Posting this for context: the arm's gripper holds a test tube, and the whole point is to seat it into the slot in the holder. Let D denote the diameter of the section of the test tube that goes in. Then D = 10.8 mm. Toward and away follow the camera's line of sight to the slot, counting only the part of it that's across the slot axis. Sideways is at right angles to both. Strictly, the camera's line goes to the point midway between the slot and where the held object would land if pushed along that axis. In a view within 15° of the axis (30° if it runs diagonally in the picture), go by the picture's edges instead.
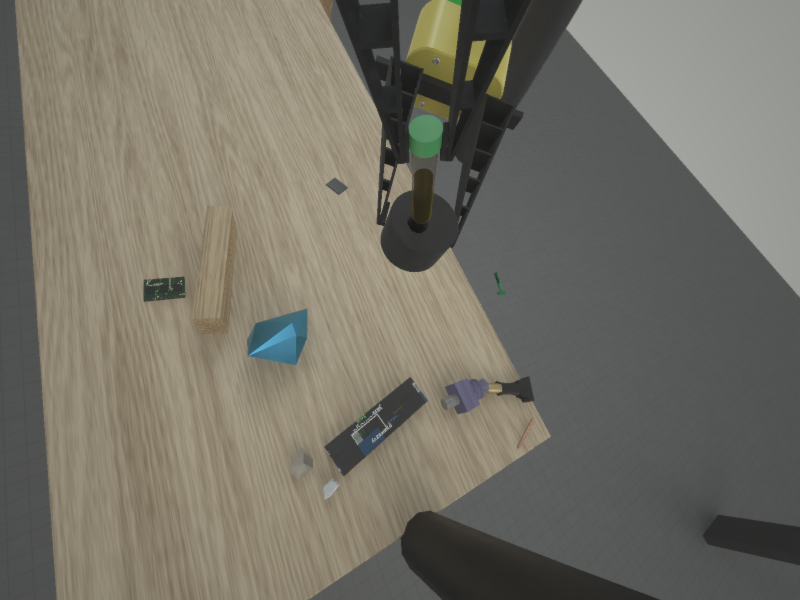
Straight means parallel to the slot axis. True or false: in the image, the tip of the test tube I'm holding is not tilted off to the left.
True

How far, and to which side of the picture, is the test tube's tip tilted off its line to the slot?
15° to the right

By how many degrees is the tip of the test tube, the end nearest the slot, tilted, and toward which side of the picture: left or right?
15° to the right

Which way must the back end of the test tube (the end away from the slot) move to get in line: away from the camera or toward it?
Away from the camera

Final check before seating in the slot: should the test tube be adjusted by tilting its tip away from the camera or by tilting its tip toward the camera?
It should be adjusted by tilting its tip 9° toward the camera.

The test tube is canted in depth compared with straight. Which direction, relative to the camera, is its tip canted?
Away from the camera
